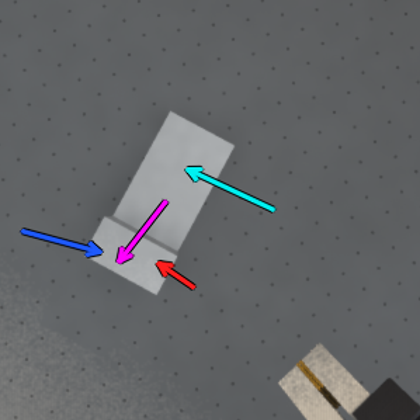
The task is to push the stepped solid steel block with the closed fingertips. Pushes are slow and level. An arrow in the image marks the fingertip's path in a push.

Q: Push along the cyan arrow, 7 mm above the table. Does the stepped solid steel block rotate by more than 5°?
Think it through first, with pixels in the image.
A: The push goes from (273, 209) to (188, 169).
In the image, it goes mostly left.
The center of mass is at (151, 222).
The push's line passes above the center of mass.
Pushing left, above the center of mass, turns it counterclockwise.
Answer: Yes
